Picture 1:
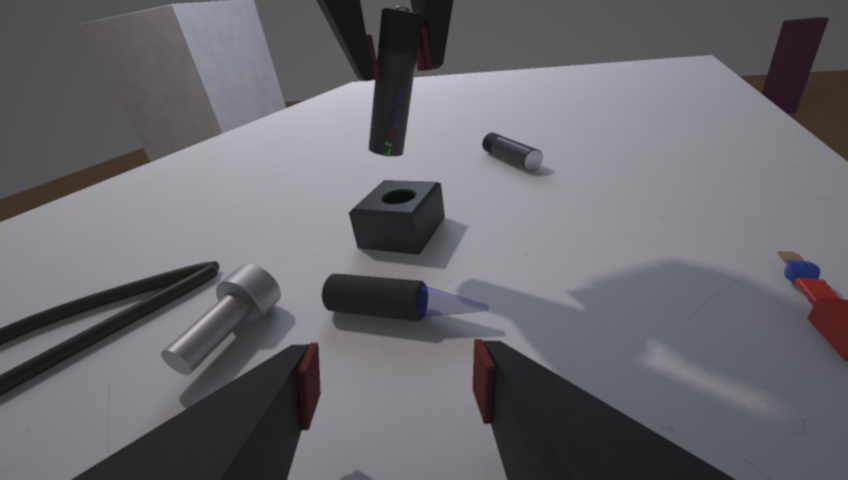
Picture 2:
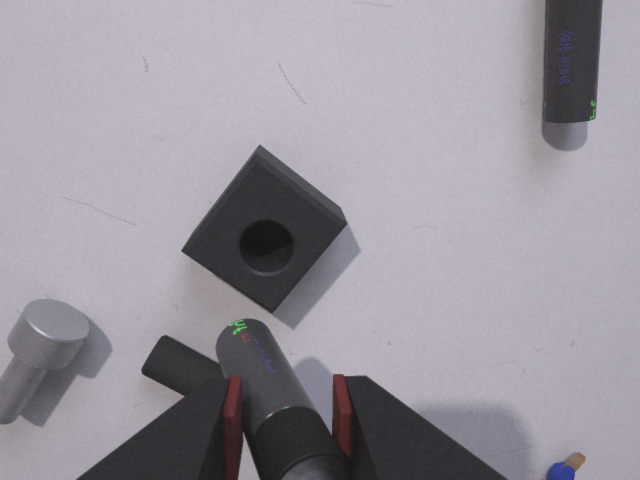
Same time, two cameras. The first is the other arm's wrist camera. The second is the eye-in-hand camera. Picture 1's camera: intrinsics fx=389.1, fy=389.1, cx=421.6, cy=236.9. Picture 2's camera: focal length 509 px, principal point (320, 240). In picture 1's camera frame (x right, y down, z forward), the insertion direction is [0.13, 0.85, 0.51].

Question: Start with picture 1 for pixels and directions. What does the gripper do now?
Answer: Tilt the held battery's back end 17° left and 2° closer to the camera, pivoting on its leading end. Shift the held battery 2.2 mm right and 16.5 mm farther from the camera. Then push it straight in.
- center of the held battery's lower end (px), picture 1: (385, 151)
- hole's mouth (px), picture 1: (398, 196)
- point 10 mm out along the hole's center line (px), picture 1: (395, 176)
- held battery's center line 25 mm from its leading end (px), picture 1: (393, 87)
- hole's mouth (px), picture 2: (266, 248)
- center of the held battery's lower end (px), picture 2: (244, 344)
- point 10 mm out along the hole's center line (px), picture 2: (265, 259)
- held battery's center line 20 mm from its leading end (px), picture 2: (264, 388)
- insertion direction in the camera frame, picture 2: [-0.06, -0.30, 0.95]
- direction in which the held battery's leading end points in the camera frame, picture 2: [-0.35, -0.29, 0.89]
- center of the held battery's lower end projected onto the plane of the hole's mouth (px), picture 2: (251, 298)
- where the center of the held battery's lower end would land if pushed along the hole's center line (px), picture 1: (396, 212)

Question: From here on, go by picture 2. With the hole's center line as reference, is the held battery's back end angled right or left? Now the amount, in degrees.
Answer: 17° right

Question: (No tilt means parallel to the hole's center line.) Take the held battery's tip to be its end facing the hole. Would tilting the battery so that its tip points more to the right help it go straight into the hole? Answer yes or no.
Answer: yes
